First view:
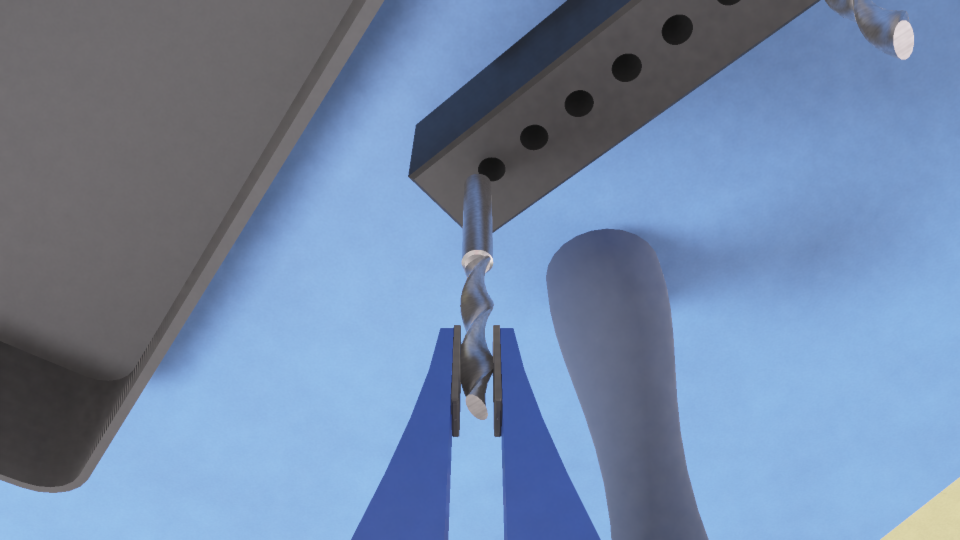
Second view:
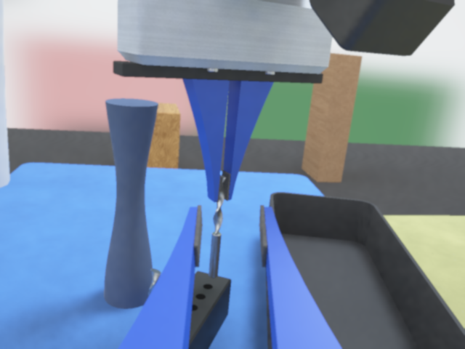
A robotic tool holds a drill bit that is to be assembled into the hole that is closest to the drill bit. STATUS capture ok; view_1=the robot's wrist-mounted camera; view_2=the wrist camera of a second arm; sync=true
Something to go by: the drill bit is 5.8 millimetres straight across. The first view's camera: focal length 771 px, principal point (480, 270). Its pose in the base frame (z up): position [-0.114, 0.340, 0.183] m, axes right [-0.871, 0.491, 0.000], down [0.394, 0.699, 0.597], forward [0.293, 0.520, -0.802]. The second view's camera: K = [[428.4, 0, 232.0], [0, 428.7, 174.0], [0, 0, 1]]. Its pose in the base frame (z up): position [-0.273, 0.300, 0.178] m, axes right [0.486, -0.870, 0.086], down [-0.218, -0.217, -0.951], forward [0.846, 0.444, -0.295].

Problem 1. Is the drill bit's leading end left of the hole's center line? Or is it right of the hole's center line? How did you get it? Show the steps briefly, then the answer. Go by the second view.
Leading end at (213, 276), hole at (207, 286)
Gap along the axis ≈ 6.6 mm
Pushed straight in, it lands at (212, 285)
Its miss has a component of 4.4 px right
Scale that way ≈ 1.65 px/mm
Offset = 4.4 / 1.65 = 2.7 mm
Final answer: right

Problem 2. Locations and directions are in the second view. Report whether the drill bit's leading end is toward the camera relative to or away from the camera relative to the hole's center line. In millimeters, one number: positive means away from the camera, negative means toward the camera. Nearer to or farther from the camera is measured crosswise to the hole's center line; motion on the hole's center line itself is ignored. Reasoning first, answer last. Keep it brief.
The second view: leading end at (213, 276), hole at (207, 286)
The first view: leading end at (477, 184), hole at (491, 169)
Let g be the gap along the axis, d the offset away from the second view's camera, and s the offset to the right in the second view
s ≈ 2.7 mm
In the second view it looks 6.3 mm out along the axis: 0.85 g + 0.53 d = 6.3
In the first view it looks -3.0 mm across the axis (right is positive): -0.54 d - 0.84 s = -3.0
Solving: g = 6.6 mm, d = 1.4 mm
Final answer: +1.4
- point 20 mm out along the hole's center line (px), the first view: (492, 219)
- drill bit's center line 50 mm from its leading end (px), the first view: (477, 345)
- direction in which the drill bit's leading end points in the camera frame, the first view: [0.00, -0.60, 0.80]
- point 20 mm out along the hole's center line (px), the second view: (210, 256)
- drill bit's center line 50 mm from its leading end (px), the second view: (219, 198)
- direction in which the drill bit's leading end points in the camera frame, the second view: [-0.09, 0.95, 0.30]
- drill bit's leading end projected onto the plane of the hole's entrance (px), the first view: (477, 168)
